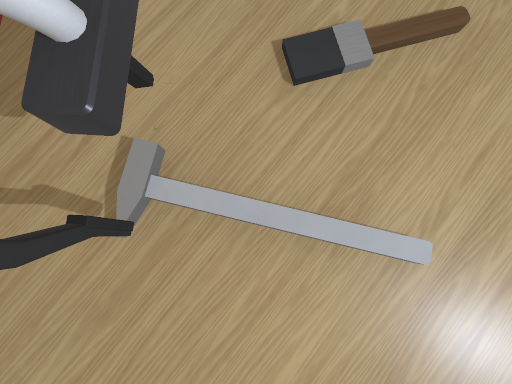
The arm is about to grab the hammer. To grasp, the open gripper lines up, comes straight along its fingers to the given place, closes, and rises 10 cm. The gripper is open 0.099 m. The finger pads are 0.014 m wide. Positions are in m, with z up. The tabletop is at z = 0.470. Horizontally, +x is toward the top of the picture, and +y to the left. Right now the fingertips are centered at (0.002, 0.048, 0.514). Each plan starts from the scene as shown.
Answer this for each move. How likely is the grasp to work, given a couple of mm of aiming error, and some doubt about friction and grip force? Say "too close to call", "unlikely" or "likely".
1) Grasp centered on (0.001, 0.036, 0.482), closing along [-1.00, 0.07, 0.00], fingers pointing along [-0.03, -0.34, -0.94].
too close to call
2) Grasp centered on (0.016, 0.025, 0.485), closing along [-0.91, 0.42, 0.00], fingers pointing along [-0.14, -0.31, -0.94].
unlikely
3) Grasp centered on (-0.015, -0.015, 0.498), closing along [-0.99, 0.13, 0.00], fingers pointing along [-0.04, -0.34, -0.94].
unlikely
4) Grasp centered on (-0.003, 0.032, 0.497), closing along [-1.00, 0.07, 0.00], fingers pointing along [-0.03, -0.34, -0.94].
unlikely
